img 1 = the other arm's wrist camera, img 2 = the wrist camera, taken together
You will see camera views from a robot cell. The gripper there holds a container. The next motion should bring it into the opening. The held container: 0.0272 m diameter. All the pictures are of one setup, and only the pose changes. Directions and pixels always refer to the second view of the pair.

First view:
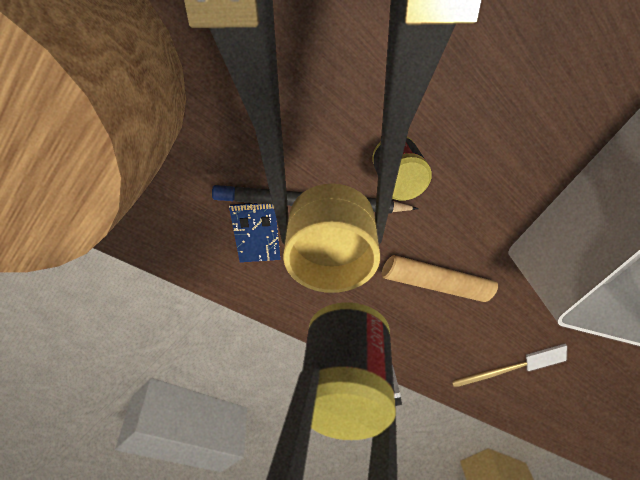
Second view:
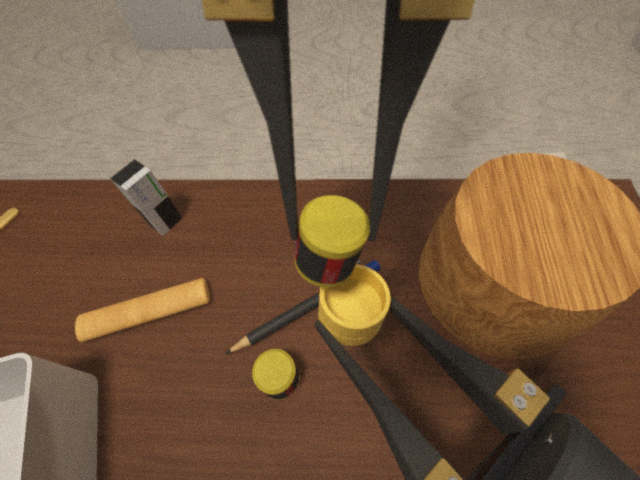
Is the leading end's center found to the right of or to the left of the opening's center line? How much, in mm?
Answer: 16.5 mm left
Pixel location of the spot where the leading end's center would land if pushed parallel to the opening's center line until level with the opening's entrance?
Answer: (322, 277)

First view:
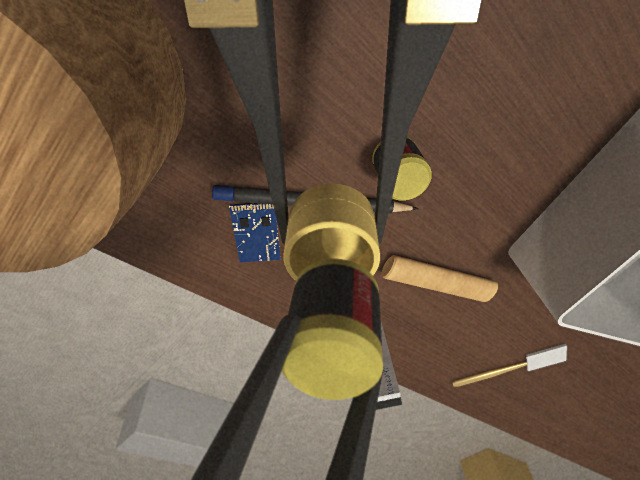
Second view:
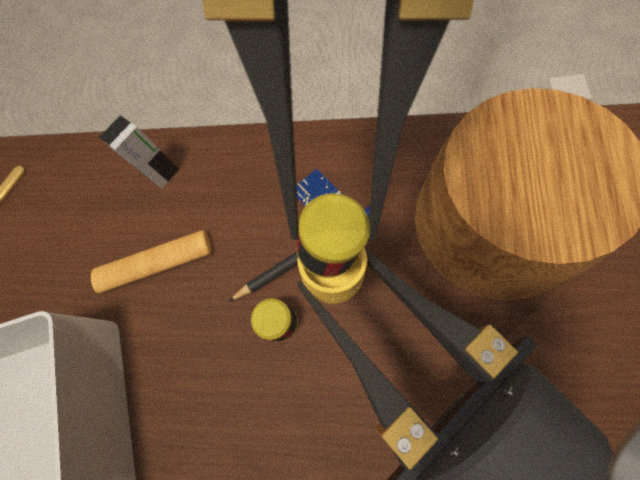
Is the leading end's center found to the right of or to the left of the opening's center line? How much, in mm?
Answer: 2.5 mm left
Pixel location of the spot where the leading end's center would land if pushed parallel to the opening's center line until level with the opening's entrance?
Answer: (326, 258)

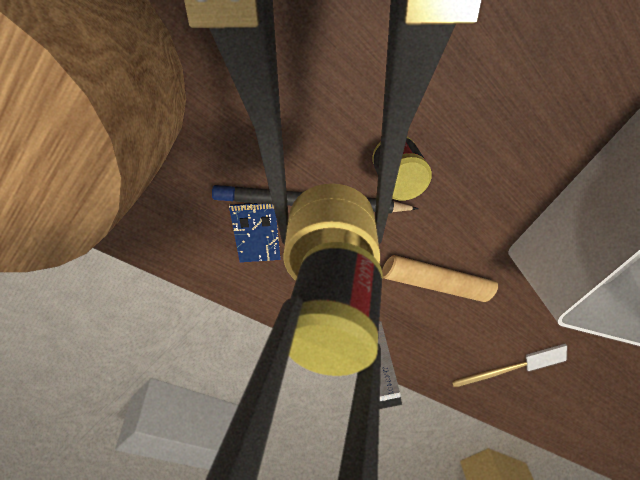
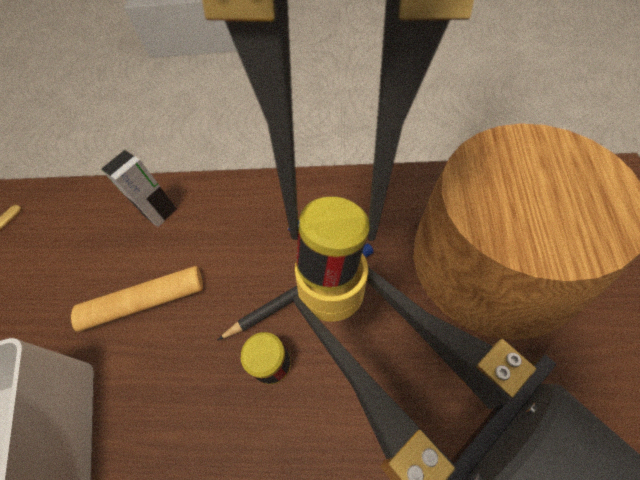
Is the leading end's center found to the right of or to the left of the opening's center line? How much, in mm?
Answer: 2.3 mm left
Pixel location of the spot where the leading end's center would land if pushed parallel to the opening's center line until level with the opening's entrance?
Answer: (326, 272)
